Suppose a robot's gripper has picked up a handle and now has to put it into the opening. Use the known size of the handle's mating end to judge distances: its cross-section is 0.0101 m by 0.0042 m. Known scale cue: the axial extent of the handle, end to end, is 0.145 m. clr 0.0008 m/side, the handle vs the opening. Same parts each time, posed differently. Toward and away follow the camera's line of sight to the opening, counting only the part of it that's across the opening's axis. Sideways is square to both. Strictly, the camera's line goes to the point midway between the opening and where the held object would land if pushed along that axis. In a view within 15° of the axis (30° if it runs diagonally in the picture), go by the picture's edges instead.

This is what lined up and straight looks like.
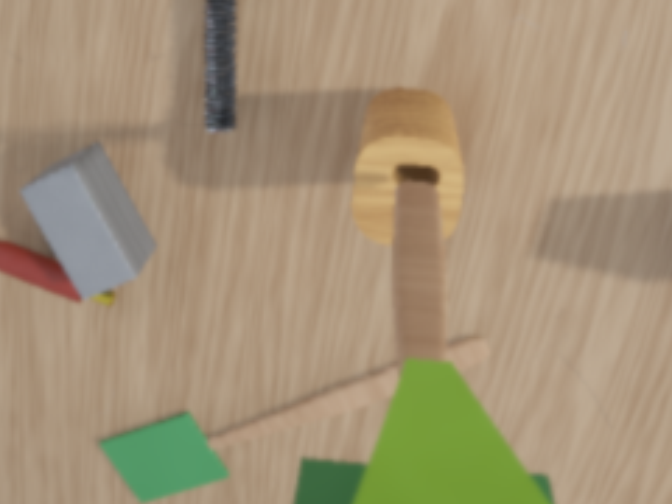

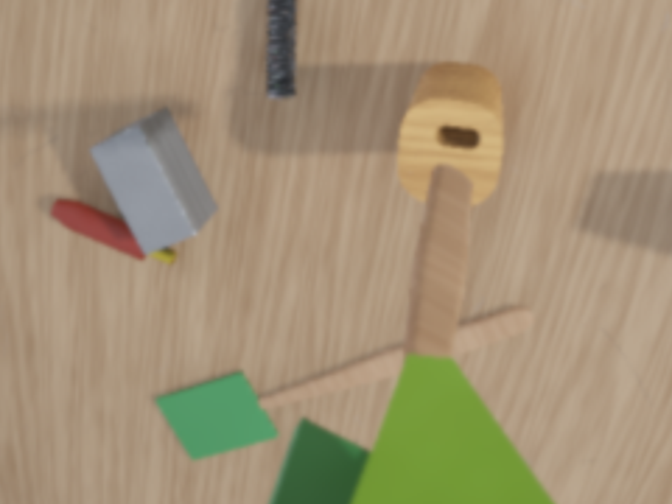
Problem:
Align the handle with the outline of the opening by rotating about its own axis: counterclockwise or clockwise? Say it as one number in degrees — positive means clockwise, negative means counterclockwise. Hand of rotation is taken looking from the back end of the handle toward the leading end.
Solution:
-24

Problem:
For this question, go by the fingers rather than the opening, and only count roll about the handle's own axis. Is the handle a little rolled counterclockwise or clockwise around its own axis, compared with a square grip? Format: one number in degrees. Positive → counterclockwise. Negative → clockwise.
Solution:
-24

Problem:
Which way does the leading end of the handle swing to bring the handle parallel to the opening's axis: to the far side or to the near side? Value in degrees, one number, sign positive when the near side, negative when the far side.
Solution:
-3

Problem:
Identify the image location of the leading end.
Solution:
(453, 172)

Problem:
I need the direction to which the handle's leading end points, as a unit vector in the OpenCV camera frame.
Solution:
[0.10, -0.32, 0.94]

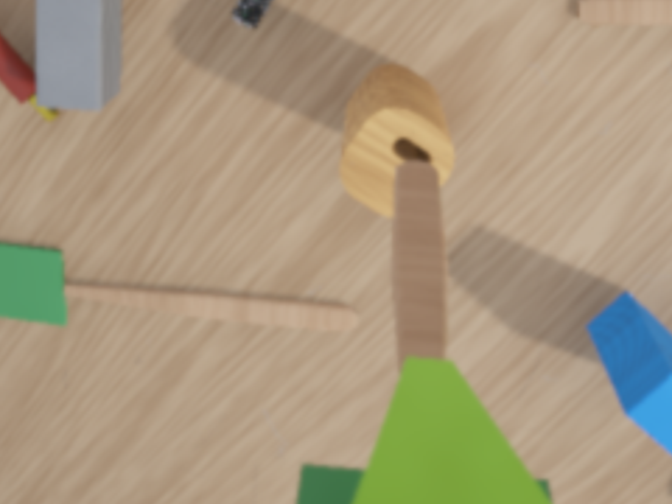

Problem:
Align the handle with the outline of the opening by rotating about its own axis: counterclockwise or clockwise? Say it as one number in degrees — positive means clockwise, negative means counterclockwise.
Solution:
+30

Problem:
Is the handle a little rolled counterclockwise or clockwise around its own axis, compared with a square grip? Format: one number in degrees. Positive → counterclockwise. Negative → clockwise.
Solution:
0

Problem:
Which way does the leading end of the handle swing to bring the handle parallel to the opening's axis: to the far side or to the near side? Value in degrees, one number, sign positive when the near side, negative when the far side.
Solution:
-1

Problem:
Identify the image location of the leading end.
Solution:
(416, 166)

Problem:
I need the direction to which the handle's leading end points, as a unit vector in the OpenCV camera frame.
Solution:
[0.00, -0.34, 0.94]

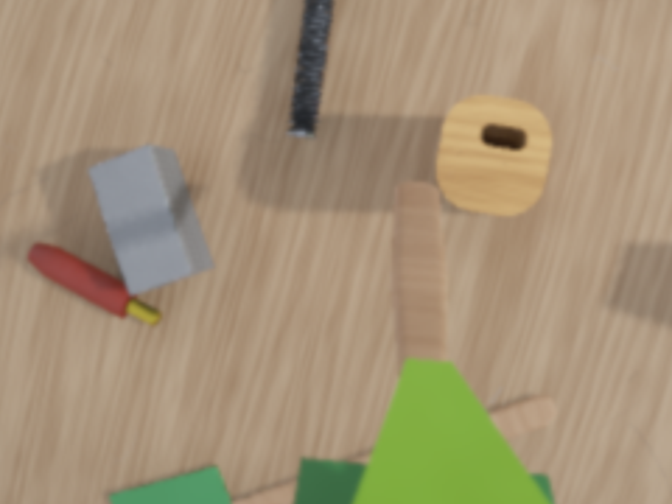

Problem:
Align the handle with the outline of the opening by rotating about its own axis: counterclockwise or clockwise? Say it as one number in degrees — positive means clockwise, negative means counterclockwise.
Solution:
+4

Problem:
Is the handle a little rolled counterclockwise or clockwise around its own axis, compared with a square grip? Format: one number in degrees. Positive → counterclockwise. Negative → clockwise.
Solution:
0

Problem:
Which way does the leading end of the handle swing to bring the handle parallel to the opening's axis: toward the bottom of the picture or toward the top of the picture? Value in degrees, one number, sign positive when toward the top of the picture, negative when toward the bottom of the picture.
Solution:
-21

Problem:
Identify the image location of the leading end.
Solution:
(416, 187)

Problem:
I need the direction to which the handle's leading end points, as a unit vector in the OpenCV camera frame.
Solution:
[0.00, -0.28, 0.96]

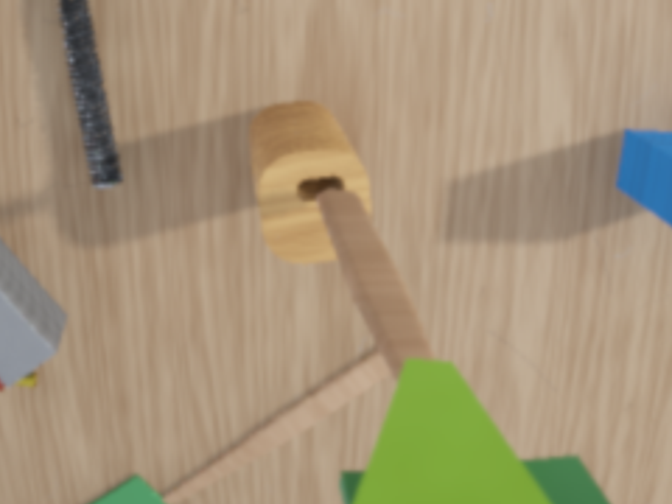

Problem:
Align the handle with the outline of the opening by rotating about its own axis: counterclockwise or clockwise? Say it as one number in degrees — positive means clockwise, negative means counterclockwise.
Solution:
-9

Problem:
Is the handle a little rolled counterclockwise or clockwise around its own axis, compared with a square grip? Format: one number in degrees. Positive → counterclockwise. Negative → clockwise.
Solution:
0

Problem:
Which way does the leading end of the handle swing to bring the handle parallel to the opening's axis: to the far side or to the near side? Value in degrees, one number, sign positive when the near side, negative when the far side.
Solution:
0

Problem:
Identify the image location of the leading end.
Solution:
(336, 194)

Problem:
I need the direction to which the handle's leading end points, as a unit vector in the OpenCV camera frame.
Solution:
[-0.21, -0.26, 0.94]

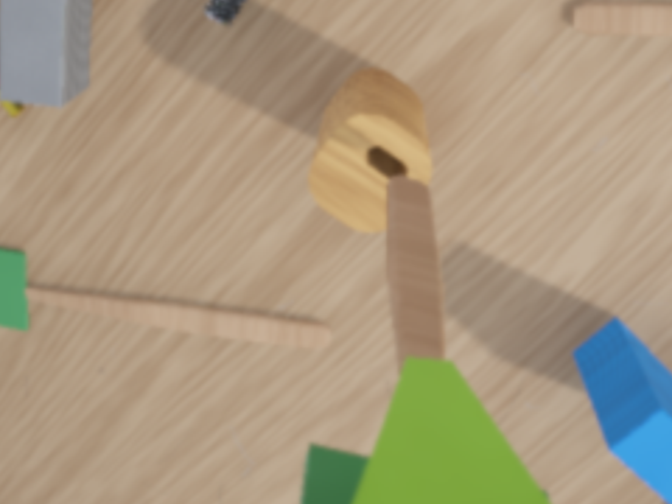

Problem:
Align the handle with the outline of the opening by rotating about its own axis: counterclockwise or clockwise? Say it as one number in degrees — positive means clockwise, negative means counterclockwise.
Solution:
+21

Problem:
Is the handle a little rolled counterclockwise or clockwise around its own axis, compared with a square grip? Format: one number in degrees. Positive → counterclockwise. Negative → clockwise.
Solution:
-11

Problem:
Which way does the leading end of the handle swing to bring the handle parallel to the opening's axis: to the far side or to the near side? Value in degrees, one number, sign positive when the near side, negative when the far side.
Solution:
0

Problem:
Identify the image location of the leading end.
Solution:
(408, 182)

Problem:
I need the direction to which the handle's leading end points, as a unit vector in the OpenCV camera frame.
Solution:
[-0.02, -0.29, 0.96]

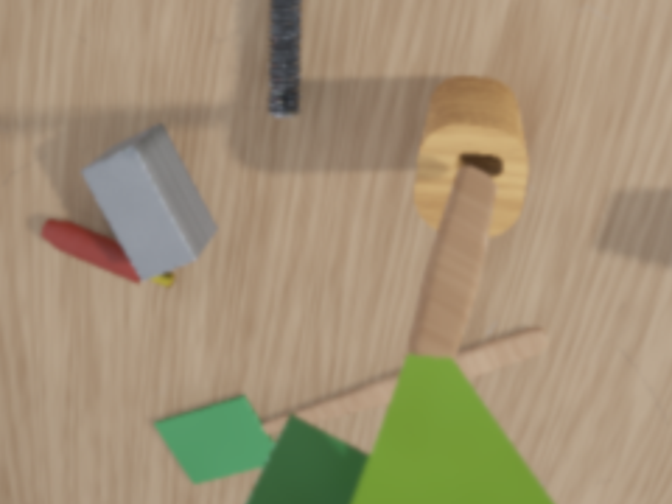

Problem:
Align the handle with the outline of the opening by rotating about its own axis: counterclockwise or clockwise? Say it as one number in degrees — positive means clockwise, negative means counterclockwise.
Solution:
-22

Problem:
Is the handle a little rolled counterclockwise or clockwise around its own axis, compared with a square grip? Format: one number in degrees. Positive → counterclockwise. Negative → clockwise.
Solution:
-22

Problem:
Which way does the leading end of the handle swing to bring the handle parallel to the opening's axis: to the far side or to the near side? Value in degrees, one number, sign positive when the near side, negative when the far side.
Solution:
-1

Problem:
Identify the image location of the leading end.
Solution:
(478, 175)

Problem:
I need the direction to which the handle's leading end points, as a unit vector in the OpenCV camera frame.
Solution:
[0.17, -0.31, 0.94]

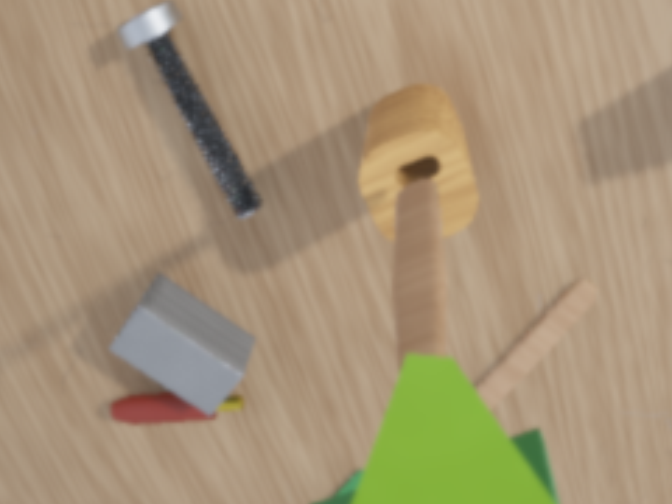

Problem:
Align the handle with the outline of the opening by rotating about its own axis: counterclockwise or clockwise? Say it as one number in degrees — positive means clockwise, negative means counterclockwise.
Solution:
+1

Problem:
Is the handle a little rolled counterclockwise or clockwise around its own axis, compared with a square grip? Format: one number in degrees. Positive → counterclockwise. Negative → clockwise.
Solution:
+29

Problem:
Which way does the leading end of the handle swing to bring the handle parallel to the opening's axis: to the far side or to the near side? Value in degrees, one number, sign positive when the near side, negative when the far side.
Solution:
0

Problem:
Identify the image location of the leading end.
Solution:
(416, 187)

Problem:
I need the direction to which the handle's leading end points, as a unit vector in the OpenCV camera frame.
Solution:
[0.00, -0.28, 0.96]
